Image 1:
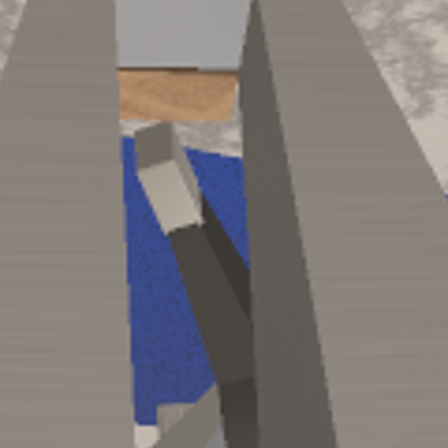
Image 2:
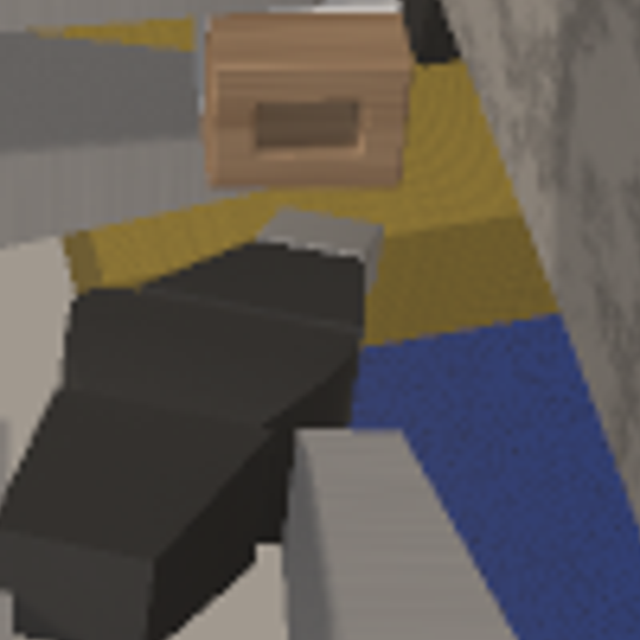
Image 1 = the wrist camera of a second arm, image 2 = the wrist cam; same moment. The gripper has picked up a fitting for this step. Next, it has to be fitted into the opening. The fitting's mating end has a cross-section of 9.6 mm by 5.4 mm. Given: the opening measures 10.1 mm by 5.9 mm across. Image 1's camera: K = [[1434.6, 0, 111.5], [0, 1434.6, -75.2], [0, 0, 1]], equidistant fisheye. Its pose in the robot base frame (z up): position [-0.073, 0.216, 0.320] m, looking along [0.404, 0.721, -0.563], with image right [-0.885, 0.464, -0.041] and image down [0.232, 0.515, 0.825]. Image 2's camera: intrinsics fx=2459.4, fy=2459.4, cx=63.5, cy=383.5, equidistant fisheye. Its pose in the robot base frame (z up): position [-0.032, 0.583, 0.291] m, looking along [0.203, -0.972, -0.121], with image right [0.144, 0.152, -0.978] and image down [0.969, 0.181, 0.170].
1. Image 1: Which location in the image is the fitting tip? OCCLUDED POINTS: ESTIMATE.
[153, 144]
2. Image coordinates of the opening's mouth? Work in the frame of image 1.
[163, 60]
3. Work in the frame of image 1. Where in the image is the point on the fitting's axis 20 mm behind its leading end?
[201, 252]
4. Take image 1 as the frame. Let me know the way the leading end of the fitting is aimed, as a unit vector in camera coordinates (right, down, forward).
[-0.35, -0.83, -0.43]
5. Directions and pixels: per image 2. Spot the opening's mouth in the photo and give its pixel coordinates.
[309, 129]
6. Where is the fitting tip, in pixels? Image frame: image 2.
[329, 242]
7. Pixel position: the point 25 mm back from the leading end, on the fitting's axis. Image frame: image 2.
[276, 314]
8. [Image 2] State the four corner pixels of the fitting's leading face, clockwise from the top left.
[284, 207], [382, 225], [374, 278], [277, 260]
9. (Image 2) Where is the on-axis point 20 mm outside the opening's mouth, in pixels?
[331, 258]
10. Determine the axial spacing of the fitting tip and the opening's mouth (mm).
18
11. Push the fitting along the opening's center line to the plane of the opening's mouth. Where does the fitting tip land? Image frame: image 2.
[310, 129]
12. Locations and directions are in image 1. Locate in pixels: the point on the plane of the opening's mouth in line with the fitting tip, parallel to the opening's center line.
[163, 59]
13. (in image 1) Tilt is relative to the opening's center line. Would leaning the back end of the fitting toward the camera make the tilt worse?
Yes
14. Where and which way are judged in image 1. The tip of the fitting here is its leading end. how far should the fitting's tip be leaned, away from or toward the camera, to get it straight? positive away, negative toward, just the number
-15°
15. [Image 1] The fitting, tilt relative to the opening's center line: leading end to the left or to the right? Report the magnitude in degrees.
25° left
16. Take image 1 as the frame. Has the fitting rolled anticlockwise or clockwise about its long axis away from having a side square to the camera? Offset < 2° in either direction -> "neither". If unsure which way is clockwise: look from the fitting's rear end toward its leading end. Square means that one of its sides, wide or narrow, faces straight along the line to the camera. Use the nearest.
Anticlockwise
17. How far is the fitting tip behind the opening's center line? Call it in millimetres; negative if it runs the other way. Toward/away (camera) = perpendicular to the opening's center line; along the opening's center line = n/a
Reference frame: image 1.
0
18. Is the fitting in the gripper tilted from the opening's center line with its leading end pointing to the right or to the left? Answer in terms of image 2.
Right
